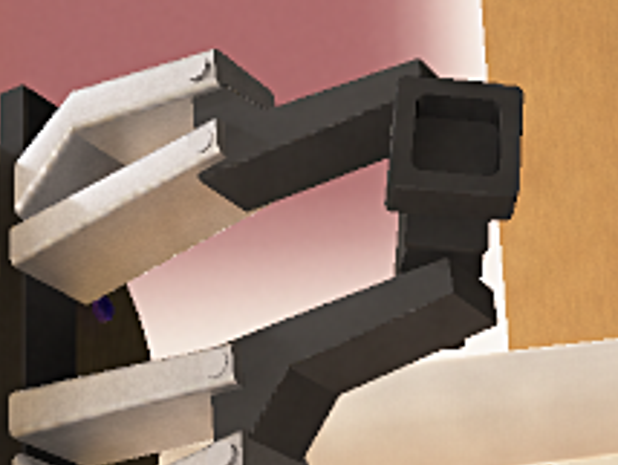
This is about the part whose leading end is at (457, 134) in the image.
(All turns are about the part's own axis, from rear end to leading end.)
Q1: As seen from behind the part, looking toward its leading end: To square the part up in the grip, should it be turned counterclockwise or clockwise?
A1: clockwise
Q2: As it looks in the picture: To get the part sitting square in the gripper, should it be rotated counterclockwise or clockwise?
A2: counterclockwise
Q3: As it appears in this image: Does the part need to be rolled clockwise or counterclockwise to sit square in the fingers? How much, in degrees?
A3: counterclockwise, 11°
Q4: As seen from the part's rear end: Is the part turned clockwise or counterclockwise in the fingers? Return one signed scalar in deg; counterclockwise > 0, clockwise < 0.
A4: 11
